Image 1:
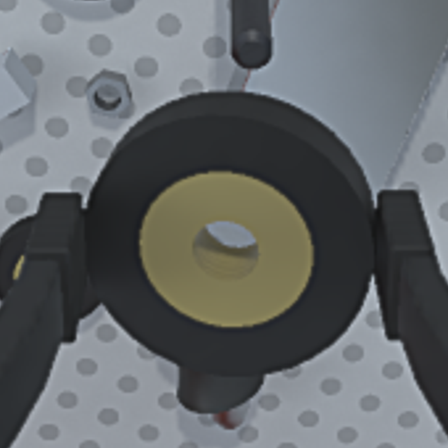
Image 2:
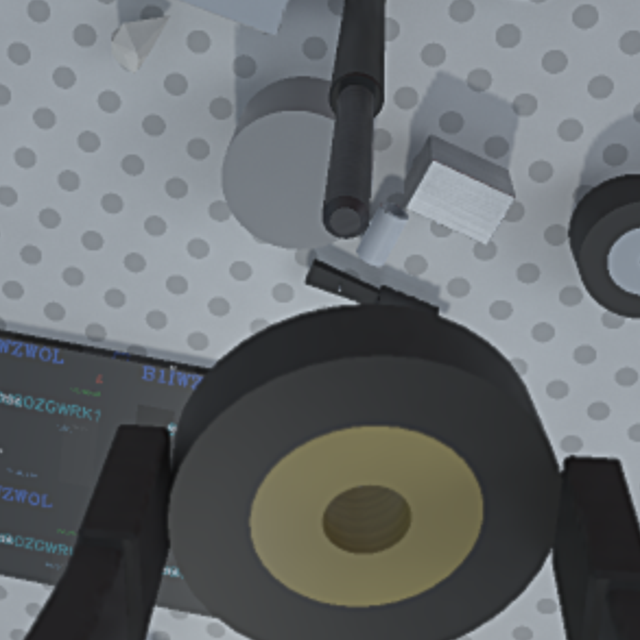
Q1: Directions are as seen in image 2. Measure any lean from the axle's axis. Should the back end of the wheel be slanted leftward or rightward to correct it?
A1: It should be slanted leftward.

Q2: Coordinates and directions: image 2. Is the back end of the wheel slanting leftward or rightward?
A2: It slants rightward.

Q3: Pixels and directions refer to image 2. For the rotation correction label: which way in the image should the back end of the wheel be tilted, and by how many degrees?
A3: Left, 9°

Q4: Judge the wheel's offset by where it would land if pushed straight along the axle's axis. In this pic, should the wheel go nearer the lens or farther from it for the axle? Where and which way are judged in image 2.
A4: Farther

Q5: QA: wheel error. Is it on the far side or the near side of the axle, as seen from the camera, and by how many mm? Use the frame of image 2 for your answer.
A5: Near side, 1 mm

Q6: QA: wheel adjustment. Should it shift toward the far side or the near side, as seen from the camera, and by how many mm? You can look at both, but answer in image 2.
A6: Far side, 1 mm

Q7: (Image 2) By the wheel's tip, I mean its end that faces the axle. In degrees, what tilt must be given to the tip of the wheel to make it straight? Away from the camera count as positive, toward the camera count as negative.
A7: +2°

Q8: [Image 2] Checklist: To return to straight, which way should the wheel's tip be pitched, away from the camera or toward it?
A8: The tip should be pitched 2° away from the camera.

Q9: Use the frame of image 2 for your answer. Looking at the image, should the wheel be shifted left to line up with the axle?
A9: Yes

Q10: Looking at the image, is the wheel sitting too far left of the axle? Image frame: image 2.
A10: No

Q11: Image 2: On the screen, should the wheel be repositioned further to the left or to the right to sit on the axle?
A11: It should be repositioned further to the left.
